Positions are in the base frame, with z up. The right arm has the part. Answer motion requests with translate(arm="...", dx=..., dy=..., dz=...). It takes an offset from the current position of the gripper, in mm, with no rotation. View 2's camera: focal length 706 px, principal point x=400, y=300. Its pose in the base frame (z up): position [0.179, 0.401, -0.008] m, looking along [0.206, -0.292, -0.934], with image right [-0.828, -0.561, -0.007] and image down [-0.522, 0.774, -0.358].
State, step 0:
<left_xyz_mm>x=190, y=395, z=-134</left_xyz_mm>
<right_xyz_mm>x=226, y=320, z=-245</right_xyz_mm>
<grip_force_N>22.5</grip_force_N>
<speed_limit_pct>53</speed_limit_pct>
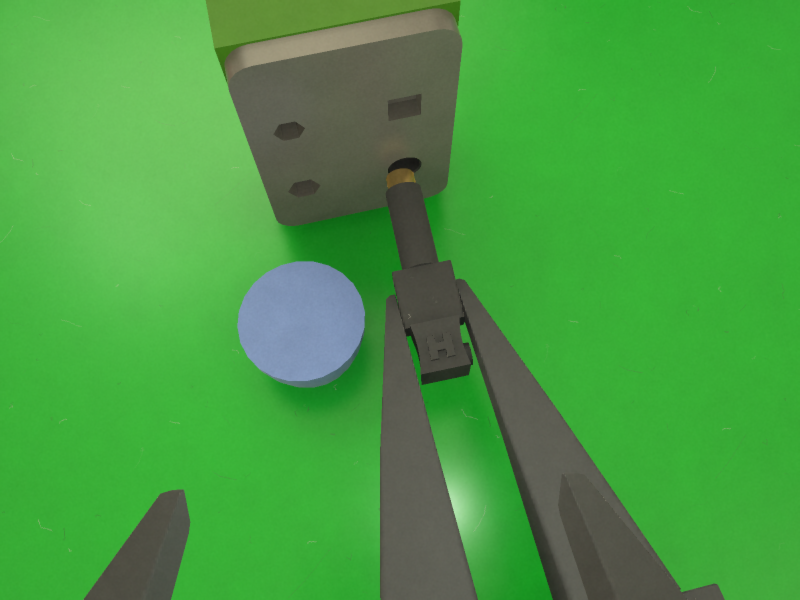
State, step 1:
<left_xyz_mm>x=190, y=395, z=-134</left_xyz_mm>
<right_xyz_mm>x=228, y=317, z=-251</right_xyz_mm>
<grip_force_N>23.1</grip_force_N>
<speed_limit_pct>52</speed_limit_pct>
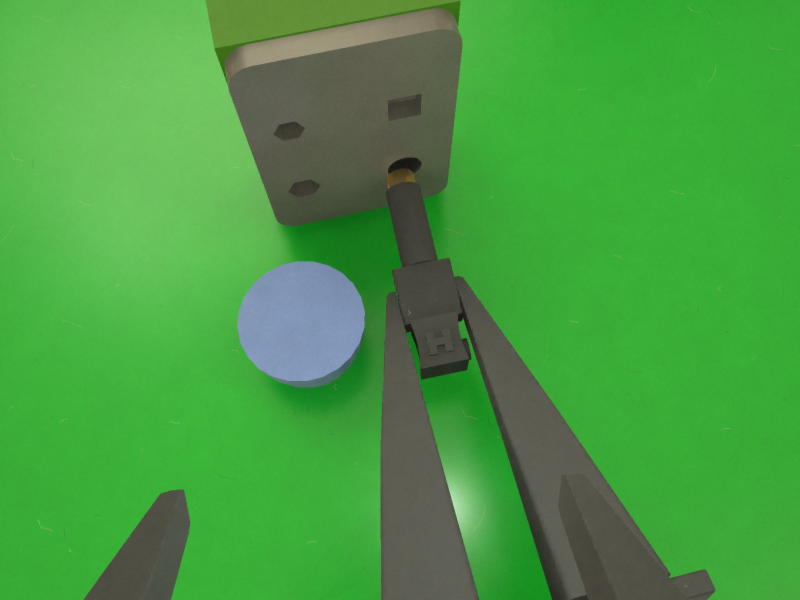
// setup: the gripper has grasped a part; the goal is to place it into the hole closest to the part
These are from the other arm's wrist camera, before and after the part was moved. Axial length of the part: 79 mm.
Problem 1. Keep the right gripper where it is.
translate(arm="right", dx=0, dy=0, dz=0)
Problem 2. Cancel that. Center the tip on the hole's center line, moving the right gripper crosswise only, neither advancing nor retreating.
translate(arm="right", dx=-1, dy=-2, dz=5)
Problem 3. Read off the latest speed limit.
52%
